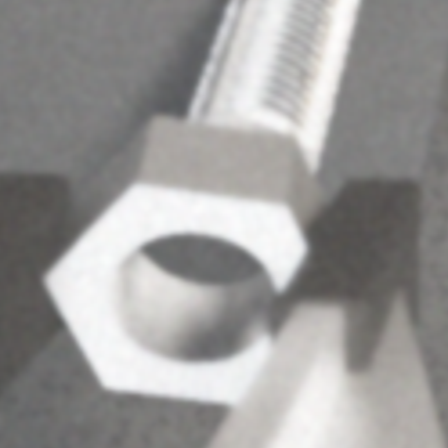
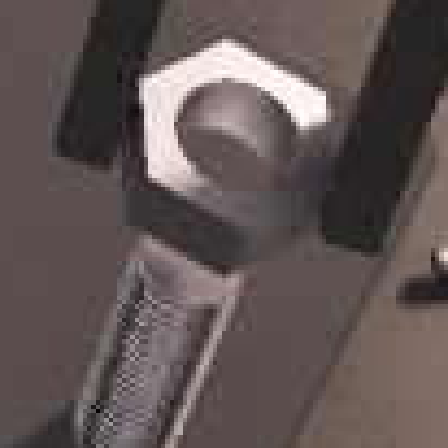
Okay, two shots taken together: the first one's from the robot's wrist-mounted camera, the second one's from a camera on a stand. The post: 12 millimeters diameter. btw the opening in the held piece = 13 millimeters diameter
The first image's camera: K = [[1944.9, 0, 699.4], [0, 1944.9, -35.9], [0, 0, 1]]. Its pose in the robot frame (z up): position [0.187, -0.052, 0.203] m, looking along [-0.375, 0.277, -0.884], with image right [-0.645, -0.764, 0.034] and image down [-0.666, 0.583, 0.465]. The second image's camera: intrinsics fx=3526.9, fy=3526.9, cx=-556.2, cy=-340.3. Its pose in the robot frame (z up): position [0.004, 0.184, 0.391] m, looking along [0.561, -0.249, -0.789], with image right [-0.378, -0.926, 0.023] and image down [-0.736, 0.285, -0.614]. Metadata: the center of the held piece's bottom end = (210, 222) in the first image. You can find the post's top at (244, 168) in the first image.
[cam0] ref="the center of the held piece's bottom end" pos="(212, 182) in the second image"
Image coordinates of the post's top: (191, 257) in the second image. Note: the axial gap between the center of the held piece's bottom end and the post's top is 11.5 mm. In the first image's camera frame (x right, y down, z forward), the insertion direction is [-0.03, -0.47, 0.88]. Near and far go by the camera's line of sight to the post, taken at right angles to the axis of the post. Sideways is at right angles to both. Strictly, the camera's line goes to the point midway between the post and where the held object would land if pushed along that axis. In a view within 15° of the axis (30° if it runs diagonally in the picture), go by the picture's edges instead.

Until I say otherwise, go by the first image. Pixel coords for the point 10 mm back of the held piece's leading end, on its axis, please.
(194, 297)
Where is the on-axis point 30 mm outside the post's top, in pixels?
(173, 395)
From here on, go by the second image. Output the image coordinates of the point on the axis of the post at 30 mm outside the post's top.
(249, 112)
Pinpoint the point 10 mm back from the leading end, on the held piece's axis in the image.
(237, 136)
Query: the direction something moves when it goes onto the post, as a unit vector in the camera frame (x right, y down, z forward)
[-0.02, 0.61, 0.79]
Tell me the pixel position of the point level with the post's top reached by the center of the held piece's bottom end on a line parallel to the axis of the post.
(191, 236)
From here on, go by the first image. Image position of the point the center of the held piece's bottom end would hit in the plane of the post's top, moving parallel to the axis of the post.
(235, 145)
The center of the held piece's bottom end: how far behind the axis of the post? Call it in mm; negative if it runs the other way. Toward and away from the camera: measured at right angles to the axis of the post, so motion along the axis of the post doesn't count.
-2.1
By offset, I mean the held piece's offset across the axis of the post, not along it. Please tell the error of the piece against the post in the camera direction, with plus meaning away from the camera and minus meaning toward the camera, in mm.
-2.1 mm
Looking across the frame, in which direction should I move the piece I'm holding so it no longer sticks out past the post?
To the right.
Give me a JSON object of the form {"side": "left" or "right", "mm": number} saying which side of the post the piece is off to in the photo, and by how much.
{"side": "left", "mm": 1.4}
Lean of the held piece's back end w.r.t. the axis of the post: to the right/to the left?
Right
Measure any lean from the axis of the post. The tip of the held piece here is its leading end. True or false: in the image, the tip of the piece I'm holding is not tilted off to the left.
False
